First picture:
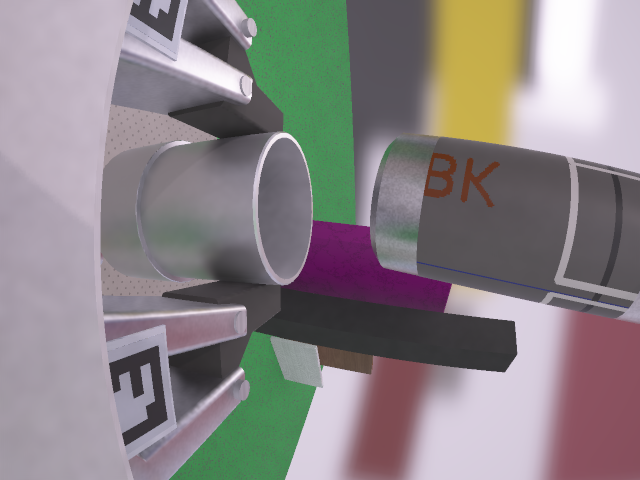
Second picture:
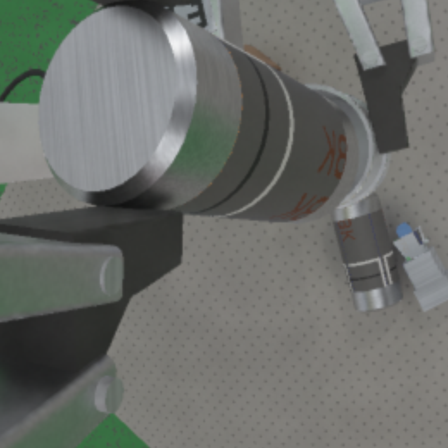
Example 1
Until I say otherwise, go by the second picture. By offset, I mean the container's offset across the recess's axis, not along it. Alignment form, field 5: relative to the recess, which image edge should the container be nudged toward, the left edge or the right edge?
Left edge
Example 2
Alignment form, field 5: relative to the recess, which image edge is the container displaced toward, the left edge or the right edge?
Right edge
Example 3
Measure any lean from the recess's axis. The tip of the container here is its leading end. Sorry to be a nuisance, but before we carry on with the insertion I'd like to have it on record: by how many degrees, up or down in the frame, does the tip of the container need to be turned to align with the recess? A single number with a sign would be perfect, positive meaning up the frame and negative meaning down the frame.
+8°
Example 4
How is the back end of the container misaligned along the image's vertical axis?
Tilted up
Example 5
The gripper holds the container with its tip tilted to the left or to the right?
The tip is tilted to the right.
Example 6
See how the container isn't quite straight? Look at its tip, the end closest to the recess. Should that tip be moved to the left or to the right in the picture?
Left
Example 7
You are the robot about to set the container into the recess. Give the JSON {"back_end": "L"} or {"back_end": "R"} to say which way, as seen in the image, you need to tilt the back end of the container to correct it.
{"back_end": "R"}
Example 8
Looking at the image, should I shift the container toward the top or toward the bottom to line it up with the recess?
Shift it toward the top of the image.
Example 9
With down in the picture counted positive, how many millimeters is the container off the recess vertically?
2.8 mm
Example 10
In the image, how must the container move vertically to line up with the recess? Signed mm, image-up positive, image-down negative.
+2.8 mm
